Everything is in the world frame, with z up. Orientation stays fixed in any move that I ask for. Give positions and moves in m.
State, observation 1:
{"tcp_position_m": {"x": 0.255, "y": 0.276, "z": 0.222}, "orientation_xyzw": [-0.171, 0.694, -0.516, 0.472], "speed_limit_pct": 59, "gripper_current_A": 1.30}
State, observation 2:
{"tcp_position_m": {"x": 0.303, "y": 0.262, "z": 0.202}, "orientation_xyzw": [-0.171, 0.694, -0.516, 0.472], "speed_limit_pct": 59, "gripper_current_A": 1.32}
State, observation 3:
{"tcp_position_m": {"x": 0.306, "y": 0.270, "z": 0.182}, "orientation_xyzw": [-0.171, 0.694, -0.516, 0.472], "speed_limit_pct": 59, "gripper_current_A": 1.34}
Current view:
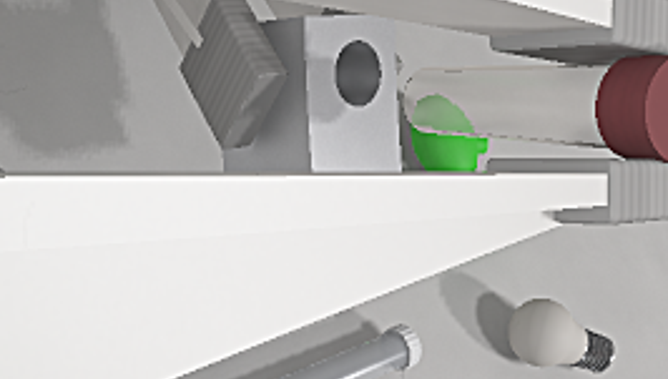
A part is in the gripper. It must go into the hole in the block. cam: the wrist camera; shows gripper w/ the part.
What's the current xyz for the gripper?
{"x": 0.306, "y": 0.270, "z": 0.182}

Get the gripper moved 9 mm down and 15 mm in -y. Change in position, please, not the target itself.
{"x": 0.000, "y": -0.015, "z": -0.009}

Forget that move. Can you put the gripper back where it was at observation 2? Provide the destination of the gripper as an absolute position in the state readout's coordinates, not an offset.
{"x": 0.303, "y": 0.262, "z": 0.202}
